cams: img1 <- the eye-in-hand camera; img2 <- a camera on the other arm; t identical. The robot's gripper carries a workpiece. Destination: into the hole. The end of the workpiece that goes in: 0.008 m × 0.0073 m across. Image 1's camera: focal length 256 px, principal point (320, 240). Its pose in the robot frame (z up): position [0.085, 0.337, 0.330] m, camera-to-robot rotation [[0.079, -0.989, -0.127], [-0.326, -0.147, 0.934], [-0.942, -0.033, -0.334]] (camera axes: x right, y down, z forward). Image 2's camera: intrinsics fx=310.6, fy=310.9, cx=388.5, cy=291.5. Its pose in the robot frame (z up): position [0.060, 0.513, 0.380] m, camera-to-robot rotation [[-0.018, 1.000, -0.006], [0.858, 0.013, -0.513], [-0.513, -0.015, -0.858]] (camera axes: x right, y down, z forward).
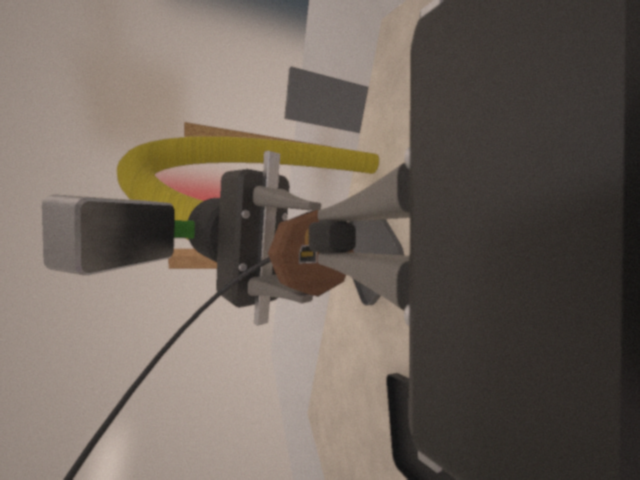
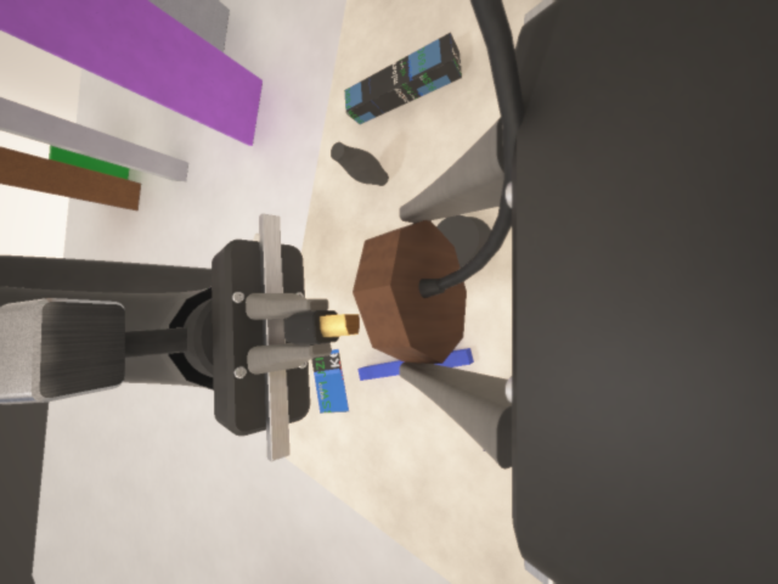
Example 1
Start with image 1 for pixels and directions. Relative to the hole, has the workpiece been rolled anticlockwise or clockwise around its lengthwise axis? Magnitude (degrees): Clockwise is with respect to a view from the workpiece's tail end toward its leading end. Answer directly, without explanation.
0 deg

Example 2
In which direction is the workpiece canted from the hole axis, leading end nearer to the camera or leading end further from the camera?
Further

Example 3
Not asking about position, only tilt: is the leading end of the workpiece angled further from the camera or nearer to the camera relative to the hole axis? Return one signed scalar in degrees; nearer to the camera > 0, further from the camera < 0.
-5

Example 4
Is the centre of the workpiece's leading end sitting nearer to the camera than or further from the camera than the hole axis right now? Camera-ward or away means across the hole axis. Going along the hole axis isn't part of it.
Nearer

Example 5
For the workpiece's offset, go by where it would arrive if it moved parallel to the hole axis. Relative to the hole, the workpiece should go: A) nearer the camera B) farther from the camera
B
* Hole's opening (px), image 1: (307, 254)
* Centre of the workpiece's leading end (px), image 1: (313, 236)
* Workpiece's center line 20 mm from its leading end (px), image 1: (331, 236)
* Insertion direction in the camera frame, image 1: [-0.46, -0.01, 0.89]
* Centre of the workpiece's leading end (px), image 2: (353, 324)
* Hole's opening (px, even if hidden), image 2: (382, 295)
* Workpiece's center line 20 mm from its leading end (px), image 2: (312, 327)
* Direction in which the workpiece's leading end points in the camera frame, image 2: [0.83, -0.12, -0.54]
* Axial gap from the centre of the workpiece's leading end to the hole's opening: 12.0 mm
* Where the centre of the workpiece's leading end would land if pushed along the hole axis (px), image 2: (379, 322)
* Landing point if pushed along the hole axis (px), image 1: (302, 236)

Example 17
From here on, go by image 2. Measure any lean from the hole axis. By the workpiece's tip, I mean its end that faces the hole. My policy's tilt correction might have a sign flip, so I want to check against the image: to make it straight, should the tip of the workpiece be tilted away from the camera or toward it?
The tip should be tilted toward the camera.

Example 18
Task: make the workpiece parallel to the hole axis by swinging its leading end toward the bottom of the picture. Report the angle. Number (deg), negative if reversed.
-1
